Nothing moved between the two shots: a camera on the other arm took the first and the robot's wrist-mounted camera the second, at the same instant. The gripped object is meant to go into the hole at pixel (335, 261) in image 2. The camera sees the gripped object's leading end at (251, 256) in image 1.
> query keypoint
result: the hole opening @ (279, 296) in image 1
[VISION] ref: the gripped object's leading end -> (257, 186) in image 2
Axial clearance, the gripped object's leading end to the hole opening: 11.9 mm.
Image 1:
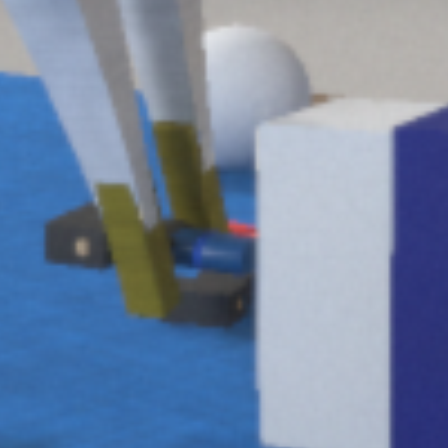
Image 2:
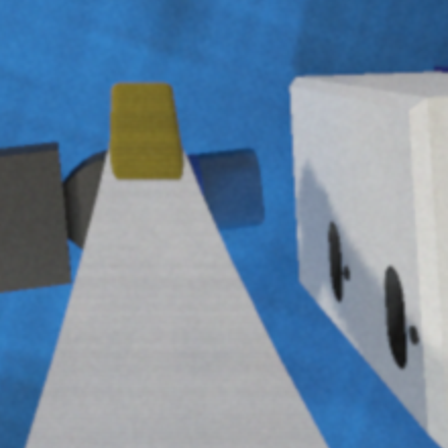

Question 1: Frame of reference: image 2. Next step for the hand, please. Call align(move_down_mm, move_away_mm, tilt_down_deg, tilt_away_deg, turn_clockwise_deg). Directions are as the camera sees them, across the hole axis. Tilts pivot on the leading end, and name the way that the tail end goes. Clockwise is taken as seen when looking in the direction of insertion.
align(11.0, 6.5, -5, 2, -2)

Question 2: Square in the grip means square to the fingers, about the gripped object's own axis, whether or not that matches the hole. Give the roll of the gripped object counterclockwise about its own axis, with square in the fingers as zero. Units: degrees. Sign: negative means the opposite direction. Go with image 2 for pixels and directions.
16.7

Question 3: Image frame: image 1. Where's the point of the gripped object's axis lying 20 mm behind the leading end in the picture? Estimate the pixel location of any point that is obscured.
(160, 243)

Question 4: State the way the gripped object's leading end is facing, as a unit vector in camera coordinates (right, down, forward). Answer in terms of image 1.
[0.96, 0.11, -0.25]

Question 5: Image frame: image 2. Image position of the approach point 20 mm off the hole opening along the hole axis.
(201, 266)

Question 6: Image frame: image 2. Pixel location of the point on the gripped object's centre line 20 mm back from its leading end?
(120, 202)

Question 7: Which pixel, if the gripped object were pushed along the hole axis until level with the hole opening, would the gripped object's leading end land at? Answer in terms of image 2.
(338, 182)

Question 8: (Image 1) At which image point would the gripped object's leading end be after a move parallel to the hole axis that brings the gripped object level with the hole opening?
(305, 261)

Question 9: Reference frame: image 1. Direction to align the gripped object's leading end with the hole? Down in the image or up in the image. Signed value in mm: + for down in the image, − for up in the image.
7.2
